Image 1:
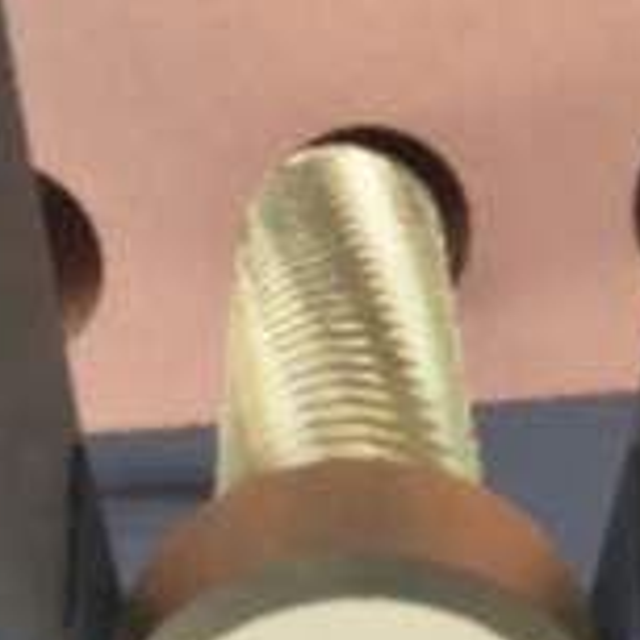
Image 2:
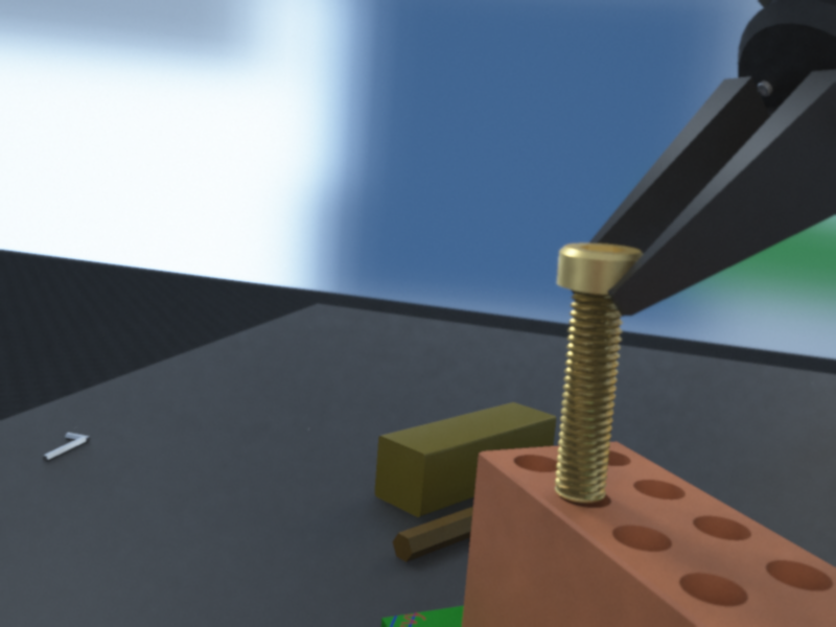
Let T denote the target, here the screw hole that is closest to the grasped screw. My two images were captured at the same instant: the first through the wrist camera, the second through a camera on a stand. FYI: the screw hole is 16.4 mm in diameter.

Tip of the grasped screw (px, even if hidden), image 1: (339, 244)
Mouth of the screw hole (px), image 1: (366, 233)
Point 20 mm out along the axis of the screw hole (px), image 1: (366, 318)
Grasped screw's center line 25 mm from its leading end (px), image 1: (344, 370)
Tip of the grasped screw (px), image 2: (579, 493)
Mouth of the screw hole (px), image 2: (584, 496)
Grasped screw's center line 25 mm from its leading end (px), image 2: (586, 417)
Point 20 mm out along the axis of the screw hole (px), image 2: (592, 435)
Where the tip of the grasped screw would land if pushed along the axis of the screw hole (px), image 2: (579, 494)
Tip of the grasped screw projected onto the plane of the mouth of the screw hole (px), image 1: (339, 242)
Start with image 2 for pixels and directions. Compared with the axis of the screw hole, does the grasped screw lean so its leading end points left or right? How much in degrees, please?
1° right
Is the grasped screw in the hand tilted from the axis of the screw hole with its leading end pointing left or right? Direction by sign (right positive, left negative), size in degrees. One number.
1
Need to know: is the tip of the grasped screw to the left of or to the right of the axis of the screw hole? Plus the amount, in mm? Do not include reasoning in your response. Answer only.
2 mm left
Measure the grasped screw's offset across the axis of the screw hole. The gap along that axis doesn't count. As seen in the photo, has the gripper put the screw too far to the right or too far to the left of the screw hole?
It has put it too far to the left.
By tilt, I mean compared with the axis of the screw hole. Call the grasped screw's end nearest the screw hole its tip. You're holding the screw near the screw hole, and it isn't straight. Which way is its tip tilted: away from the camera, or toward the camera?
away
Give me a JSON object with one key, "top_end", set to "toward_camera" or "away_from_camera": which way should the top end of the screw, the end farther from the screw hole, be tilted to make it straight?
{"top_end": "away_from_camera"}
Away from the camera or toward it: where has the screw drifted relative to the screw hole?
Away from it
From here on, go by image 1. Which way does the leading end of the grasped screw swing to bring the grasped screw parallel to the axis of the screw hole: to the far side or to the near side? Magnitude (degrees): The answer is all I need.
2° to the far side
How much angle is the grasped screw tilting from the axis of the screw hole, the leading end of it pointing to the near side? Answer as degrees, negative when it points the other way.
2
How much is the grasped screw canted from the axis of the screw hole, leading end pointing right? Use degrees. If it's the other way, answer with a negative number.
-1
